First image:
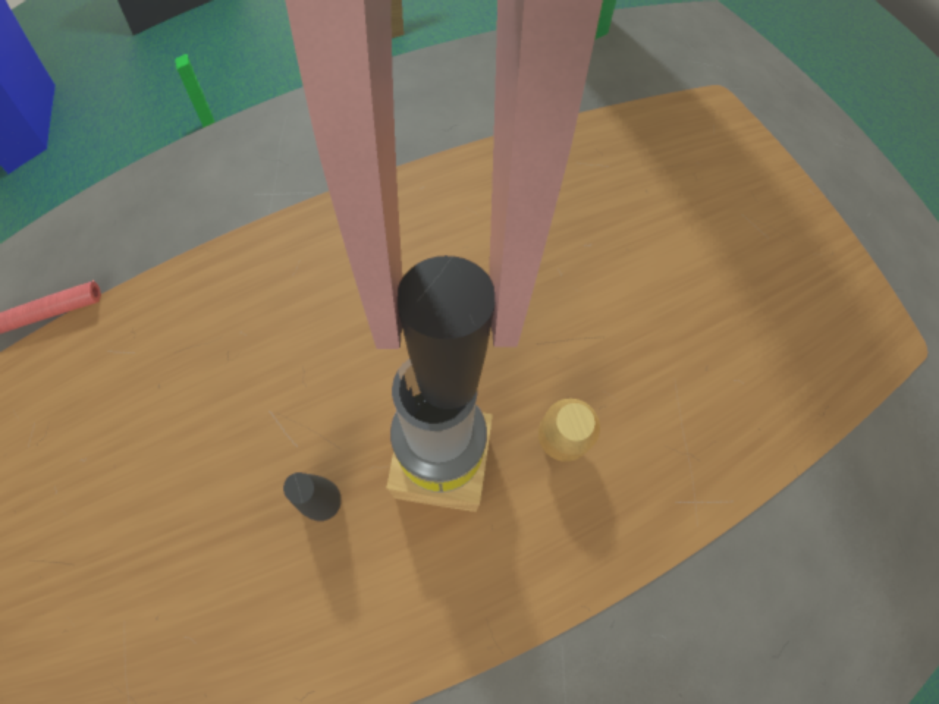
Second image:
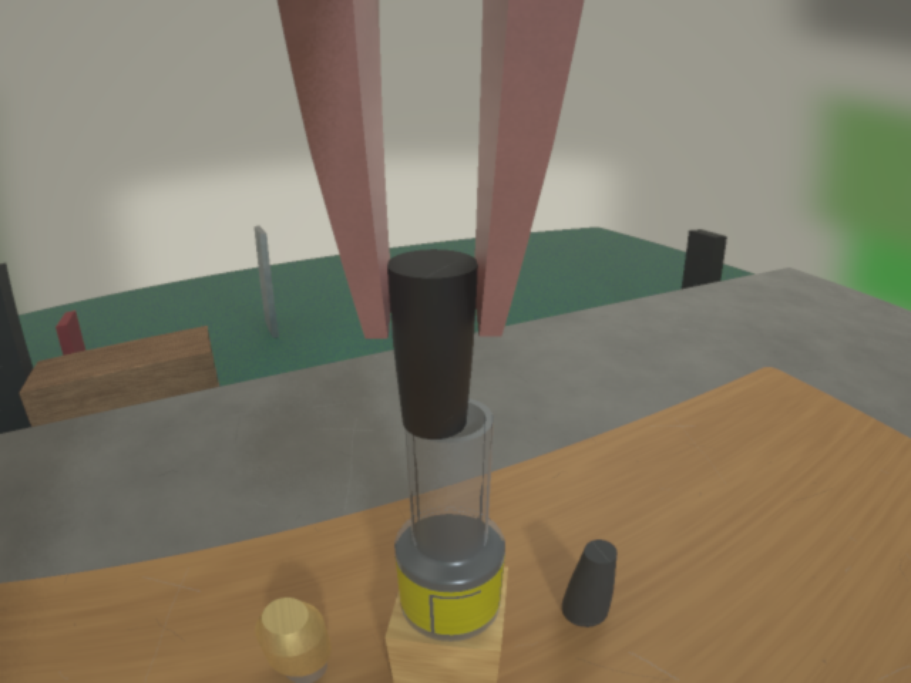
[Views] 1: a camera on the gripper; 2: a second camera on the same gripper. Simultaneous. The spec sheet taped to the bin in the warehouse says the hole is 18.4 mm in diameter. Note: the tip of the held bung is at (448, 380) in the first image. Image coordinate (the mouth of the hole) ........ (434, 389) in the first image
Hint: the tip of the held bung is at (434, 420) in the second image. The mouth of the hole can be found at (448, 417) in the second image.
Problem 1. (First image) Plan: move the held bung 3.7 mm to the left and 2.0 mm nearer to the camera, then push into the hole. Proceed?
Not yet. Swing the held bung's rear end 4° nearer to the camera, pivoting on its bottom. Then make that move, and slide it straight in.
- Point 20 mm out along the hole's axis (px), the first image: (431, 360)
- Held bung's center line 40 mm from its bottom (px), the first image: (445, 295)
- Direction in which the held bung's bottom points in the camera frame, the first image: [-0.02, 0.45, 0.89]
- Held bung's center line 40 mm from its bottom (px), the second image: (432, 262)
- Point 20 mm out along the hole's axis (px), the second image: (448, 343)
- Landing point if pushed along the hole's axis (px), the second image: (434, 422)
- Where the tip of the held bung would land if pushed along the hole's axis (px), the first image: (448, 381)
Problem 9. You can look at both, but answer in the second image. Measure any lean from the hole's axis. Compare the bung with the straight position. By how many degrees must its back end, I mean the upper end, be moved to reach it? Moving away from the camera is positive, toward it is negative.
+4°
